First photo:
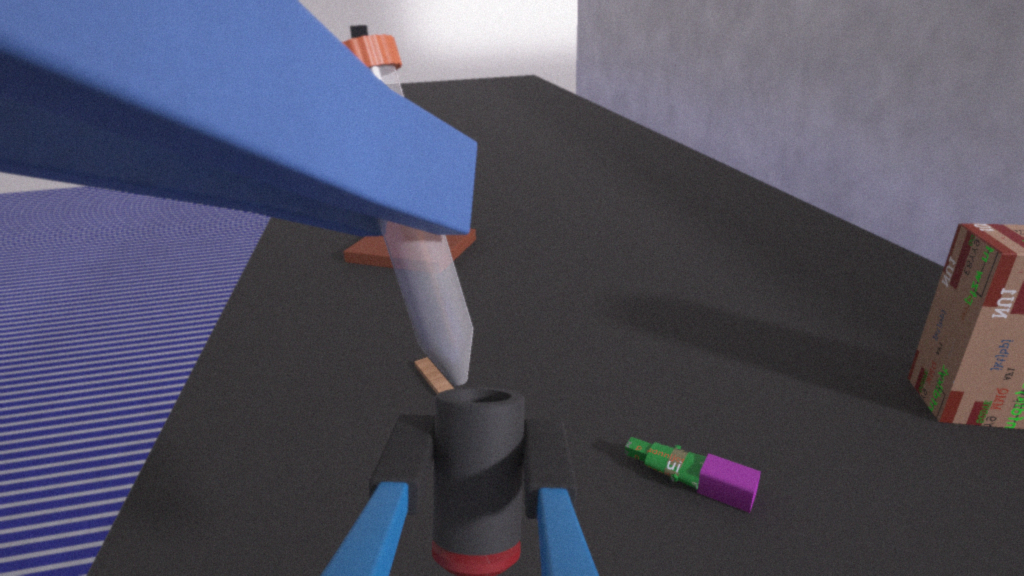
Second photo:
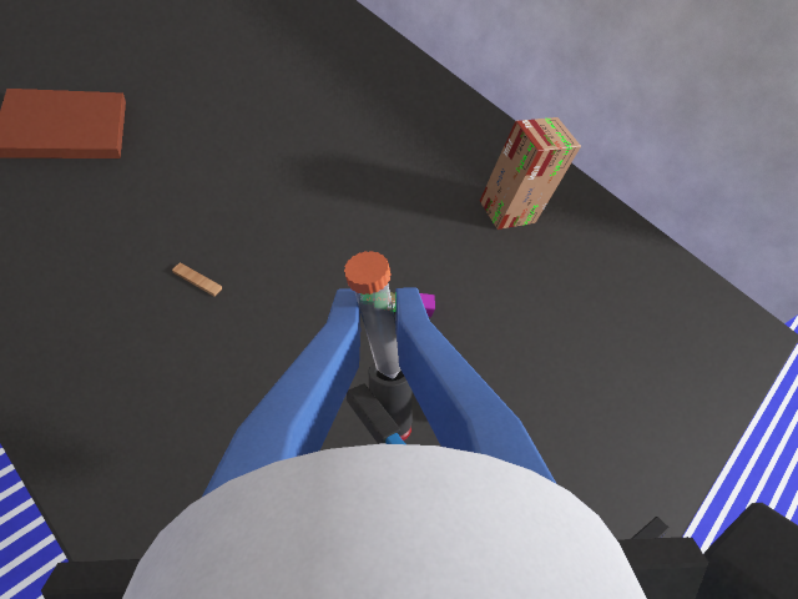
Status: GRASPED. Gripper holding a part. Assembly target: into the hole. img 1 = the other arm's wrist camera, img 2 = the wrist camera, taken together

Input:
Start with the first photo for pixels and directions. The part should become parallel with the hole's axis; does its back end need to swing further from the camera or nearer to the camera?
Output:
further
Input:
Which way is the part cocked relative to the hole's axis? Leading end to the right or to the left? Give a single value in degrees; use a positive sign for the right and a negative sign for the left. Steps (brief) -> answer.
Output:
Leading end at [460, 382]
50 mm back along its center line: [390, 157]
If it were straight, that would be at [466, 153]
The difference has a component of 72.5 px to the left
At about 4.82 px/mm, that's 72.5 / 4.82 = 15.0 mm
Its back end leans asin(15.0 / 50) = 17° that way, so its leading end points to the right
So: 17
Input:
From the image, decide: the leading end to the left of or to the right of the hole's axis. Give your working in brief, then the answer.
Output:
Leading end at [460, 382], hole at [480, 395]
Gap along the axis ≈ 4.4 mm
Pushed straight in, it lands at [459, 402]
Its miss has a component of 20.3 px to the left
Scale that way ≈ 4.43 px/mm
Offset = 20.3 / 4.43 = 4.6 mm
So: left
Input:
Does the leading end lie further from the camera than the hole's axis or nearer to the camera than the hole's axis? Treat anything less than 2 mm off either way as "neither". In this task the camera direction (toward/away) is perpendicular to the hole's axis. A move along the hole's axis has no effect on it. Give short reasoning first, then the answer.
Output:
The first photo: leading end at [460, 382], hole at [480, 395]
The second photo: leading end at [392, 375], hole at [390, 370]
Let g be the gap along the axis, d the offset away from the first photo's camera, and s the offset to the right in the first photo
s ≈ -4.6 mm
In the first photo it looks 2.7 mm out along the axis: 0.98 g + 0.21 d = 2.7
In the second photo it looks 0.9 mm across the axis (right is positive): -0.61 d + 0.79 s = 0.9
Solving: g = 4.3 mm, d = -7.4 mm
So: nearer
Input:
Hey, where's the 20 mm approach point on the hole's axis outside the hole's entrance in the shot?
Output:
[482, 309]
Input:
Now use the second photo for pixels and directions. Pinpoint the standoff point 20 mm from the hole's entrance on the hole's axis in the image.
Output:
[390, 335]
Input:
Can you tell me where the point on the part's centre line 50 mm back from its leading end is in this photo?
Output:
[375, 306]
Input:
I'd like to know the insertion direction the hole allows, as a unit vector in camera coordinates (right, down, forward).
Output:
[0.00, 0.85, 0.52]
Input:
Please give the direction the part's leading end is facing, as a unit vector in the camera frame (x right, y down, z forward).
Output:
[0.12, 0.63, 0.77]
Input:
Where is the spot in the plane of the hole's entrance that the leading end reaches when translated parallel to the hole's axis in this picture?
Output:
[392, 383]
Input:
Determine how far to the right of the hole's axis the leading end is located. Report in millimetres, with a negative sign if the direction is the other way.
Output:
0.9
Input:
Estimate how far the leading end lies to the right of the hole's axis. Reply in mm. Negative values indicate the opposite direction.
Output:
0.9
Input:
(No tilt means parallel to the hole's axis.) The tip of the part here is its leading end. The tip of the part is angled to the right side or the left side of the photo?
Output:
It is angled to the right side.
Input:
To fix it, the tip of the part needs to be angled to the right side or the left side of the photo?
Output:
It needs to be angled to the left side.
